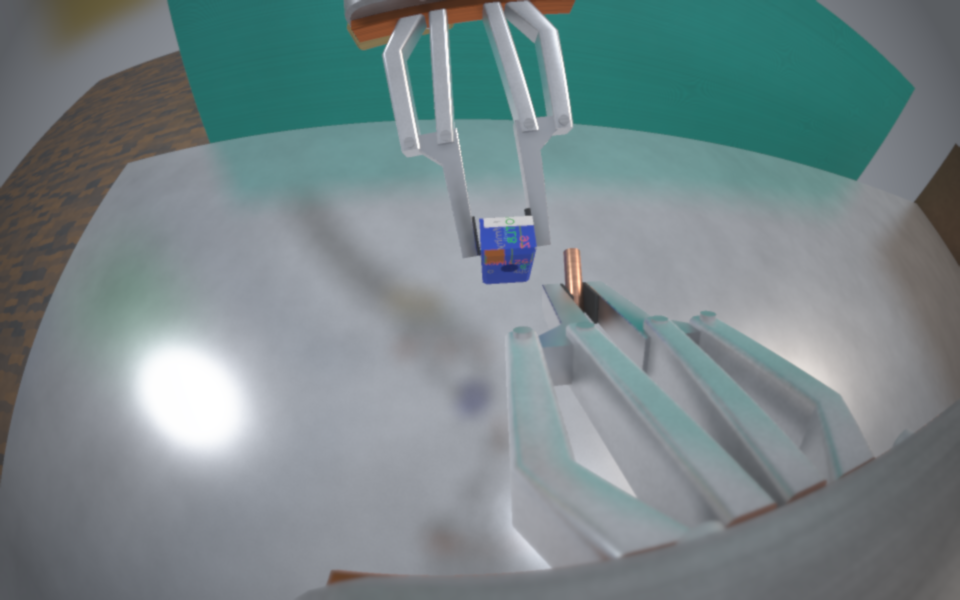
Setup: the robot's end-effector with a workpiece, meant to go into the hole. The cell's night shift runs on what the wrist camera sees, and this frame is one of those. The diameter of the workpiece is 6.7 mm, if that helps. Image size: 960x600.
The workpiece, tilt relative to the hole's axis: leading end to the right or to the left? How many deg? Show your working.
Leading end at x=571, y=252
10 mm back along its center line: x=573, y=275
If it were straight, that would be at x=575, y=275
The difference has a component of 2.6 px to the left
At about 2.65 px/mm, that's 2.6 / 2.65 = 1.0 mm
Its back end leans asin(1.0 / 10) = 6° that way, so its leading end points to the right
Answer: 6° right

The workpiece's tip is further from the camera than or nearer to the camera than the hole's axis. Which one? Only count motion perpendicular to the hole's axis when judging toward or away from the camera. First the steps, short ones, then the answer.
Leading end at x=571, y=252, hole at x=509, y=268
Gap along the axis ≈ 0.5 mm
Pushed straight in, it lands at x=571, y=251
Its miss has a component of 8.7 px nearer to the camera
Scale that way ≈ 1.11 px/mm
Offset = 8.7 / 1.11 = 7.8 mm
Answer: Nearer

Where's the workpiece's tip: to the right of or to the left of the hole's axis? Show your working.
Leading end at x=571, y=252, hole at x=509, y=268
Gap along the axis ≈ 0.5 mm
Pushed straight in, it lands at x=571, y=251
Its miss has a component of 63.8 px to the right
Scale that way ≈ 2.53 px/mm
Offset = 63.8 / 2.53 = 25.2 mm
Answer: Right

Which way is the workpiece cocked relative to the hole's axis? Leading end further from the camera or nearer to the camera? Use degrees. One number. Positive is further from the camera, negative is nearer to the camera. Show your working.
If it were straight, the workpiece would be seen about 64° from end-on
It's seen about 62° from end-on
Its back end leans 64 - 62 = 2° nearer to the camera, so its leading end points further from the camera
Answer: 2
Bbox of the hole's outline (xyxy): [500, 264, 518, 272]
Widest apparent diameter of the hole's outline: 18 px
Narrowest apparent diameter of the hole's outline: 8 px
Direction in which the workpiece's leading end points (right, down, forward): [0.04, -0.92, 0.38]
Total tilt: 6°
